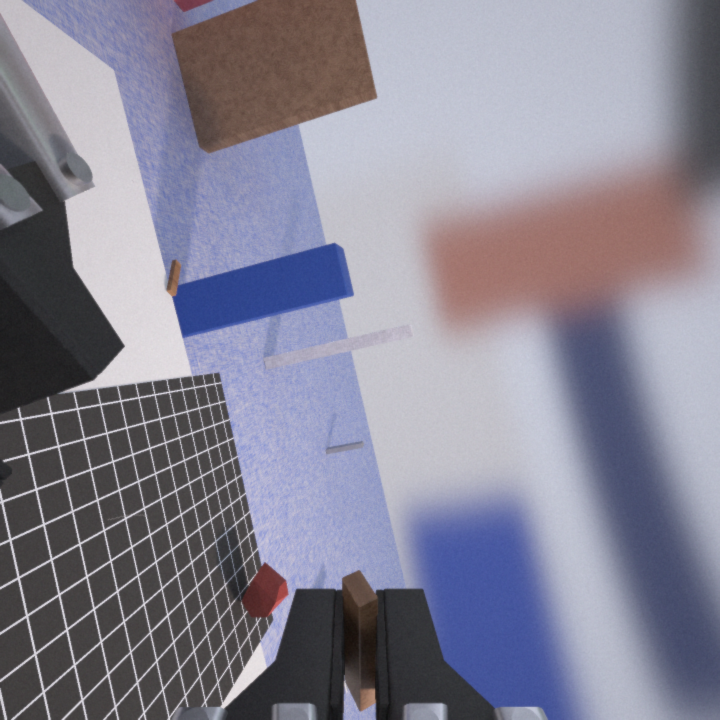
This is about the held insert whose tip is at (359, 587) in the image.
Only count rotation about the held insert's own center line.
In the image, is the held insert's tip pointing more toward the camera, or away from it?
toward
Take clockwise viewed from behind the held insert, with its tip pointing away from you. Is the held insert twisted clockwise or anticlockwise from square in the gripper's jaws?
clockwise
